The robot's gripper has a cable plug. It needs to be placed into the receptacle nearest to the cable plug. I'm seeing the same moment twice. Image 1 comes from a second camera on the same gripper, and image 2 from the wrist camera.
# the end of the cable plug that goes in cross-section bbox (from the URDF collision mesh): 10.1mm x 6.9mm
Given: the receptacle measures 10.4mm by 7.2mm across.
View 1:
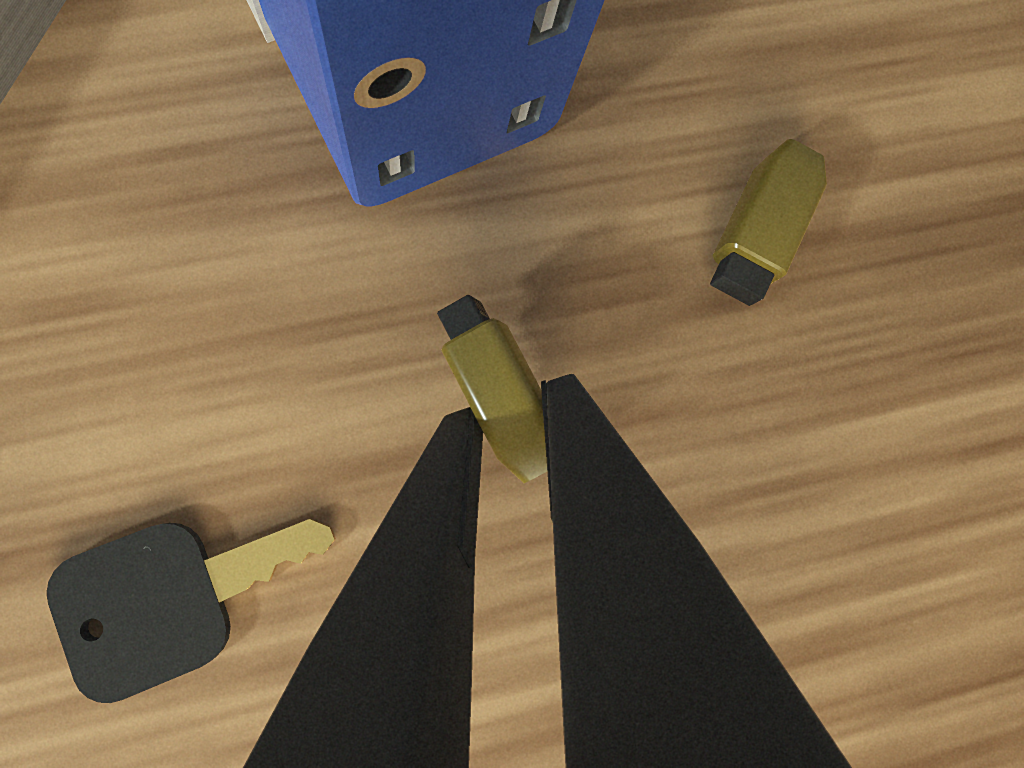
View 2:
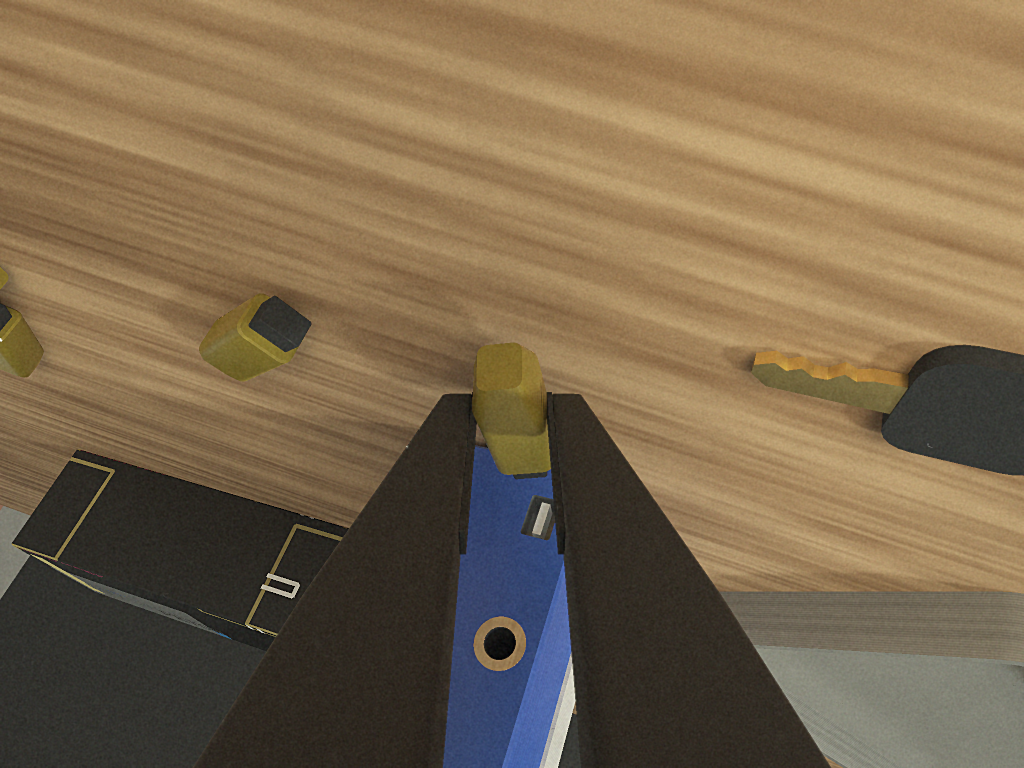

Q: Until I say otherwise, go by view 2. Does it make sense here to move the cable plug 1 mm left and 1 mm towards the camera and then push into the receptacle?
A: Not yet. Twist the cable plug 18° clockwise, as seen from its rear end. Then make that move, and push it straight in.
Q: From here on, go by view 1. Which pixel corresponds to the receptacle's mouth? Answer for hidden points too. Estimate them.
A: (396, 168)
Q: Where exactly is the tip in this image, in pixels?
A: (459, 306)
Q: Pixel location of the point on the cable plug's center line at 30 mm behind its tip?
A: (533, 450)
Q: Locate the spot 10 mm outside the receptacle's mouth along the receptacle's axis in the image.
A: (420, 215)
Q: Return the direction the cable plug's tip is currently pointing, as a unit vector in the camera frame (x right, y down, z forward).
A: [-0.46, -0.88, 0.11]
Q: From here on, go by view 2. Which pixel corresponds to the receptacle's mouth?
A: (540, 517)
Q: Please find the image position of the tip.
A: (530, 456)
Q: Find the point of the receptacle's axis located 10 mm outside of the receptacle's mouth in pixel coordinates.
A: (535, 499)
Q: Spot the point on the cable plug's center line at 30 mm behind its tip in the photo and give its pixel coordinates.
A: (504, 380)
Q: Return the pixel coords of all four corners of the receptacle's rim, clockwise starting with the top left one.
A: (532, 494), (561, 501), (549, 541), (519, 533)
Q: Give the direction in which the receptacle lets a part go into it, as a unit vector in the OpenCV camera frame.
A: [0.15, 0.55, 0.82]
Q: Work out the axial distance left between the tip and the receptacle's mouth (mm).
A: 28 mm
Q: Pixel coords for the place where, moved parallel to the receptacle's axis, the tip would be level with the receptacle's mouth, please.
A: (545, 513)
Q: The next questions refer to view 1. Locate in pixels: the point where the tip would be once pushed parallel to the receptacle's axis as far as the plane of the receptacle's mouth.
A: (393, 173)
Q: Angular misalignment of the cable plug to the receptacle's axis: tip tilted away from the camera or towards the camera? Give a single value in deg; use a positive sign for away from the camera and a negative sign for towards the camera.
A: 2
